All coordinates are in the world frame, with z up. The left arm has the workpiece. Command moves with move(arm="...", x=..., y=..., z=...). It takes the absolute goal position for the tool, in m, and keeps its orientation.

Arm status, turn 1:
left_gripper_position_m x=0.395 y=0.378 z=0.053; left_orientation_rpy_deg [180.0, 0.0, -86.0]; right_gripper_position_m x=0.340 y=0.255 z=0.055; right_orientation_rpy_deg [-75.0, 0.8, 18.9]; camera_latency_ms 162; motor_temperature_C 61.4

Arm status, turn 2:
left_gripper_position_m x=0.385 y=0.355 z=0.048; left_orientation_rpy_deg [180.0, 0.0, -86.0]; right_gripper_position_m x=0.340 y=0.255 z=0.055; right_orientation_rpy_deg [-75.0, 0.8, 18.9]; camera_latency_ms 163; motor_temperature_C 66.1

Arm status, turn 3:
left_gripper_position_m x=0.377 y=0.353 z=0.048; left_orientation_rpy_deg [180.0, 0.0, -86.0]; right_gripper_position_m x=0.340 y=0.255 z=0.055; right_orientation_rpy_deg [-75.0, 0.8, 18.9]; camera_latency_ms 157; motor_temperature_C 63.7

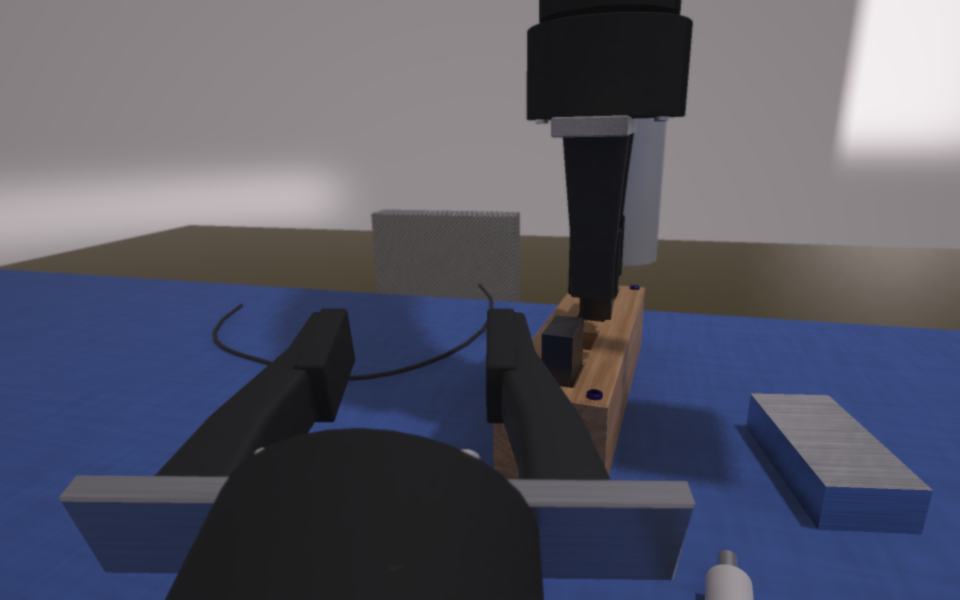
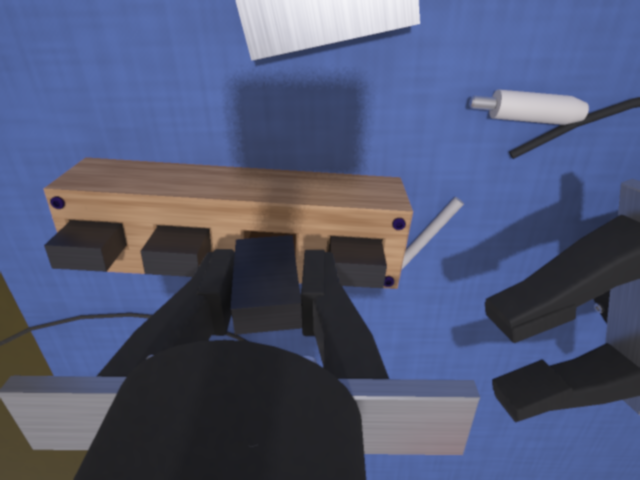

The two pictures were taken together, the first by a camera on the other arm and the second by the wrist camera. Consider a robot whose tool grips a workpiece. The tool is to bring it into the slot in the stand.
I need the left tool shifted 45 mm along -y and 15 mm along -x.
move(arm="left", x=0.362, y=0.308, z=0.048)
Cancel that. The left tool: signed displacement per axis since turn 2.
x=-0.008 y=-0.002 z=0.000
